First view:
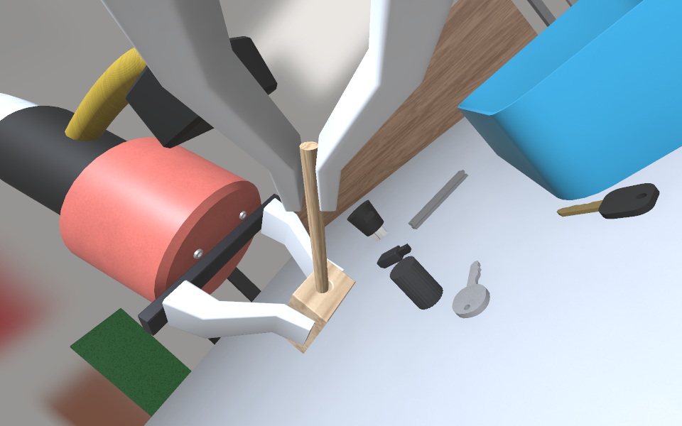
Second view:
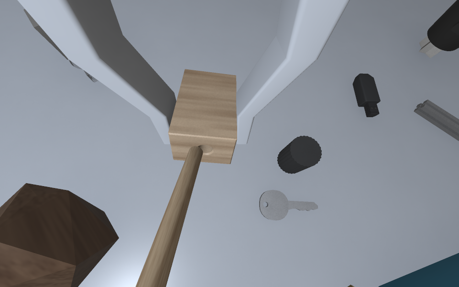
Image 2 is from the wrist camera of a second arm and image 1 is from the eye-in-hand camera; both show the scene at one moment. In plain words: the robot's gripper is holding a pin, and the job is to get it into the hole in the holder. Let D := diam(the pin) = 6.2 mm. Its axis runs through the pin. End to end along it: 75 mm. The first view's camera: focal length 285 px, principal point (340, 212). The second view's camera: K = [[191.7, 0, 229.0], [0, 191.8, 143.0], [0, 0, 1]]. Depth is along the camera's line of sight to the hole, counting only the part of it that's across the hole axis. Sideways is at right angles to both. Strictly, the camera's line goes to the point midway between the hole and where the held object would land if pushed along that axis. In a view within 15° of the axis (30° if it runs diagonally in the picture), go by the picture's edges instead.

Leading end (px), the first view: (322, 288)
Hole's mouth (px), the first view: (326, 285)
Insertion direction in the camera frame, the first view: [-0.33, 0.65, 0.68]
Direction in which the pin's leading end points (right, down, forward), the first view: [0.02, 0.78, 0.63]
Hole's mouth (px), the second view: (204, 150)
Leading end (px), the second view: (196, 152)
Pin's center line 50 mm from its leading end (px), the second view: (153, 280)
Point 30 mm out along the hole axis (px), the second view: (197, 219)
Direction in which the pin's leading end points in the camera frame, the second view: [0.04, -0.53, 0.85]
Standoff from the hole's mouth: 1.7 mm
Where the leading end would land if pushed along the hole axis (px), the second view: (196, 148)
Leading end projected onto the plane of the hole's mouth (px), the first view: (321, 289)
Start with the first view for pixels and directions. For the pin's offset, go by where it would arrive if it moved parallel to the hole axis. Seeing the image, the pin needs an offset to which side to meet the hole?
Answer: The right
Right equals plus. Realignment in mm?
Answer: 0.8 mm
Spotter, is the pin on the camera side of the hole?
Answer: Yes
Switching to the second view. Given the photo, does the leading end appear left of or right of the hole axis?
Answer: Left
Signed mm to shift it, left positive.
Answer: -3.8 mm
